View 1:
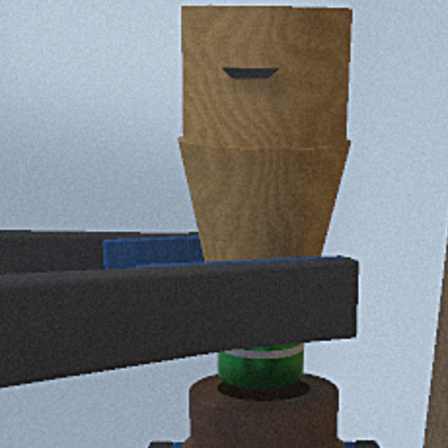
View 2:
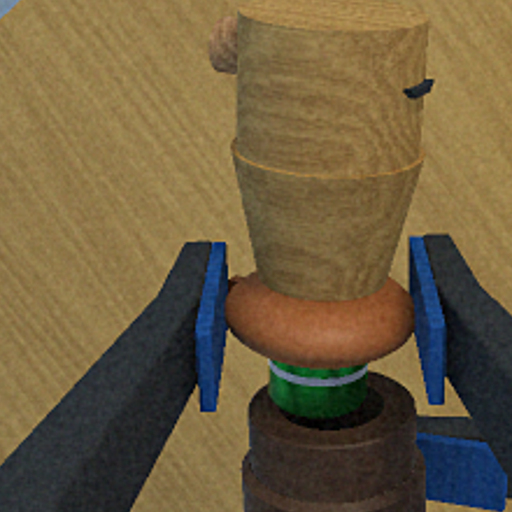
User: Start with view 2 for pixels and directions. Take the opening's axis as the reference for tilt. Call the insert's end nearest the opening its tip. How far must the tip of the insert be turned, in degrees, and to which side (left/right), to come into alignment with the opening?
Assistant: 4 degrees, right
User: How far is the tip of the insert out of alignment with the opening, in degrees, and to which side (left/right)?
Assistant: 4 degrees, left
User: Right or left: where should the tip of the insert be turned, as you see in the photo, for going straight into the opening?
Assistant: right
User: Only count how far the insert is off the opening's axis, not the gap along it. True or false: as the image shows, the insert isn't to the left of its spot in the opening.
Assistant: False
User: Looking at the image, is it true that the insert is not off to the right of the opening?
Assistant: Yes
